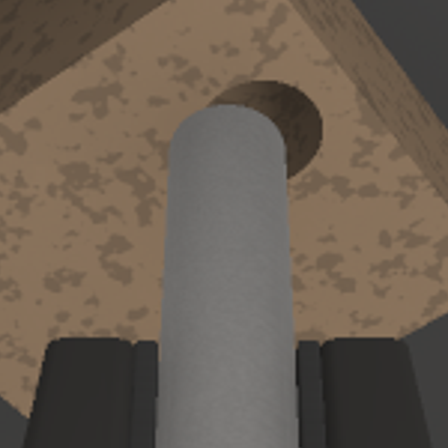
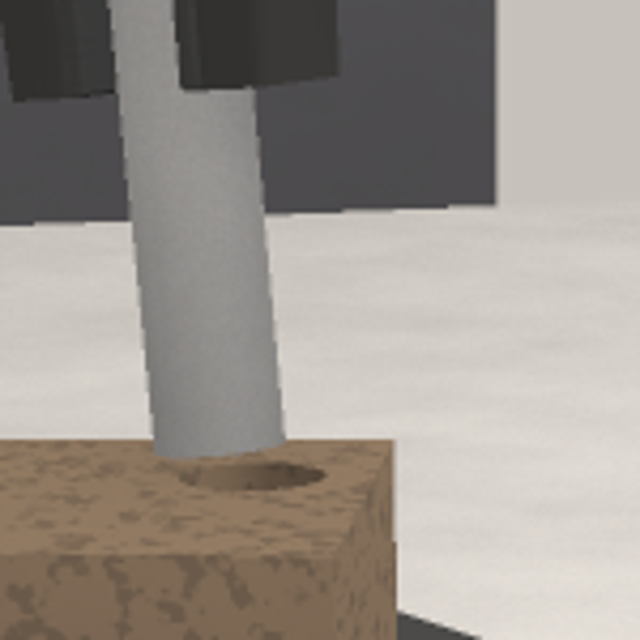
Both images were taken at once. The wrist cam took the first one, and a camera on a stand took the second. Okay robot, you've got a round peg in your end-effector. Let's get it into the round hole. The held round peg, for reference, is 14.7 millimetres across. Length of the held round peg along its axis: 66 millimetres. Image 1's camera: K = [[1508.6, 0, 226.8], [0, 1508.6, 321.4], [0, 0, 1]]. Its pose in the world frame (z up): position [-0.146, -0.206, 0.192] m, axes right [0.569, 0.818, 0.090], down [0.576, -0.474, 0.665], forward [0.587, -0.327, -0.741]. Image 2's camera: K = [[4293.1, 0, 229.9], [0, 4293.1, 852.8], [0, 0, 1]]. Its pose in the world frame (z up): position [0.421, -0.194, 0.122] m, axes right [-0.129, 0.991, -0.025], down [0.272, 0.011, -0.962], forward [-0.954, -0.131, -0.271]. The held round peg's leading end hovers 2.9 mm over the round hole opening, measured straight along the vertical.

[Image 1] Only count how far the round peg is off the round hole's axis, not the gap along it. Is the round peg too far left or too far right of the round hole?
left

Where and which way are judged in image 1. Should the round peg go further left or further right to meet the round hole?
right
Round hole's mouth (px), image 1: (259, 135)
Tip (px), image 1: (227, 153)
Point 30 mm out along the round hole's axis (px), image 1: (287, 287)
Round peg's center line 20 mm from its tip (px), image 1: (227, 254)
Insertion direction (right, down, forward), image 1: [-0.09, -0.67, 0.74]
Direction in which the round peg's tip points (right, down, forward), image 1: [0.00, -0.67, 0.74]
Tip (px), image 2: (219, 447)
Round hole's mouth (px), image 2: (252, 476)
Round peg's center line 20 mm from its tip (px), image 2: (202, 267)
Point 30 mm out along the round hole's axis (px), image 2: (246, 205)
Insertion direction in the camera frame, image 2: [0.03, 0.96, 0.27]
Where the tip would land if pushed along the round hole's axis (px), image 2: (220, 473)
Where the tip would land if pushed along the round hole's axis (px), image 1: (225, 139)

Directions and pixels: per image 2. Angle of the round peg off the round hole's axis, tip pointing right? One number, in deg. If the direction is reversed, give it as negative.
4

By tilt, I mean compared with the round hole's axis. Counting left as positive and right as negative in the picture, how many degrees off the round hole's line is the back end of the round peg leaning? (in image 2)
4°
